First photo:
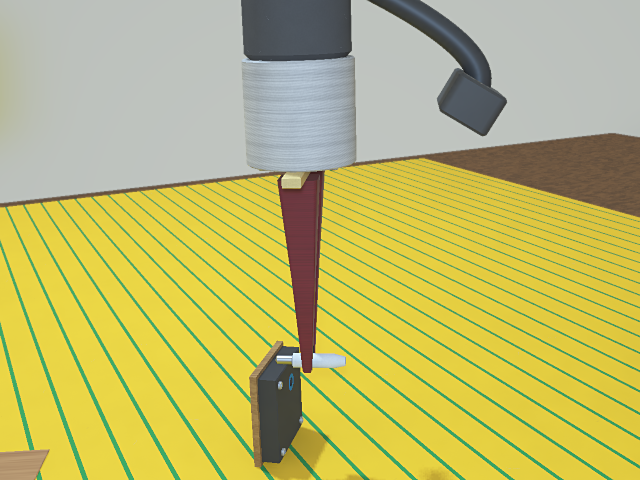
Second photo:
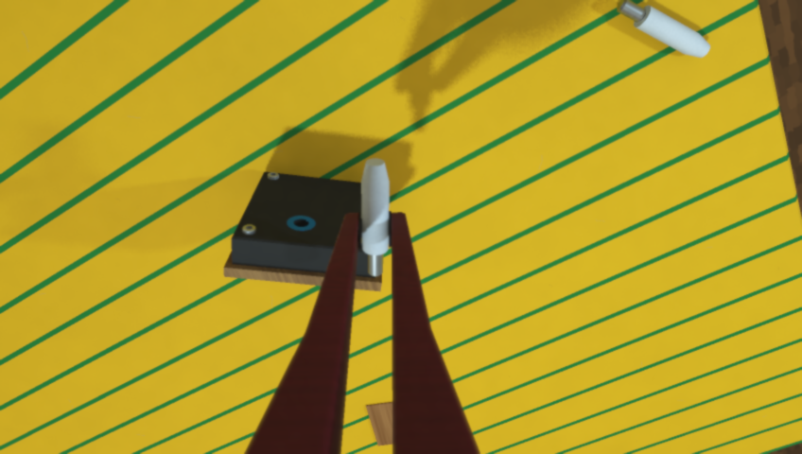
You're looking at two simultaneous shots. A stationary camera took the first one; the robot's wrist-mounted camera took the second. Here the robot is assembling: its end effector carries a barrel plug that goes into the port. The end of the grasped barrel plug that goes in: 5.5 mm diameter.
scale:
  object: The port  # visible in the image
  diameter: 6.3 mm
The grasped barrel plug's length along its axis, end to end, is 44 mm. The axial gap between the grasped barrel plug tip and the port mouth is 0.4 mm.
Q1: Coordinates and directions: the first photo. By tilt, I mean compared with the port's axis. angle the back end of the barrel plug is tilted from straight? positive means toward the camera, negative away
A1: -6°

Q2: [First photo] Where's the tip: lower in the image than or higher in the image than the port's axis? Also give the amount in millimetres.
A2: 13 mm higher

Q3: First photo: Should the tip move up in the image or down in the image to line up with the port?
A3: Down

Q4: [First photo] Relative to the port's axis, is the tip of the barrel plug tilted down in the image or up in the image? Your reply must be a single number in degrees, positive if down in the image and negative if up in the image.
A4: +3

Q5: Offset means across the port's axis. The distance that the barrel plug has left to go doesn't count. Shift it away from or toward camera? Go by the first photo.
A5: Away

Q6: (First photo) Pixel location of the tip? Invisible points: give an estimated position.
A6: [276, 359]

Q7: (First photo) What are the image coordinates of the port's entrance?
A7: [291, 381]

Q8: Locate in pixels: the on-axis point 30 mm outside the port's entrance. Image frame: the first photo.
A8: [334, 385]

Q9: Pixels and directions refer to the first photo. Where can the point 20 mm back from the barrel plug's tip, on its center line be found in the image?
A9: [307, 360]

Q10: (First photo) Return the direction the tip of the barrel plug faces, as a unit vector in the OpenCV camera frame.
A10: [-0.99, 0.00, 0.14]

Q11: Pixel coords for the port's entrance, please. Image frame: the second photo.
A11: [301, 223]

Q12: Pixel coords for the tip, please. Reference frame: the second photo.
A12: [375, 273]

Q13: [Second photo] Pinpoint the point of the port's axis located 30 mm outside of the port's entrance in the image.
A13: [303, 155]

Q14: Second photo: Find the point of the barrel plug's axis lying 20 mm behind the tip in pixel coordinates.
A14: [375, 225]

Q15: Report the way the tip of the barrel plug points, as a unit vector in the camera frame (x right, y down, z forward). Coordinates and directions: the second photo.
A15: [-0.02, 0.85, 0.52]

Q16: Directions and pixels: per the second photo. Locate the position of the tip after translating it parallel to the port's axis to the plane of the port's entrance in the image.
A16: [375, 274]

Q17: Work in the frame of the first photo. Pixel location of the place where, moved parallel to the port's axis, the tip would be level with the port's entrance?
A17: [275, 359]

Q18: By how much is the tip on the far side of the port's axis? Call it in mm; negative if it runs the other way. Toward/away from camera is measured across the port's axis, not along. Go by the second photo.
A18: -31
